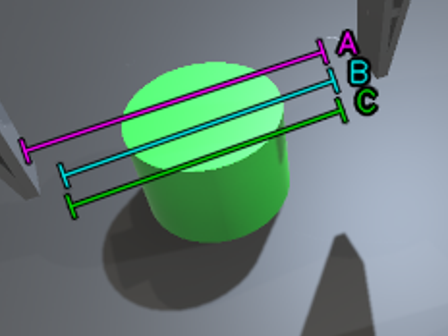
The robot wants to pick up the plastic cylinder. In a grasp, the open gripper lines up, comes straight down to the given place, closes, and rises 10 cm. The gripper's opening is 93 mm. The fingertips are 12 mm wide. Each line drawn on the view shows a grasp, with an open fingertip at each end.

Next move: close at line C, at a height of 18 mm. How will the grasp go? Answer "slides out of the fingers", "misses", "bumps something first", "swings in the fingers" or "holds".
holds
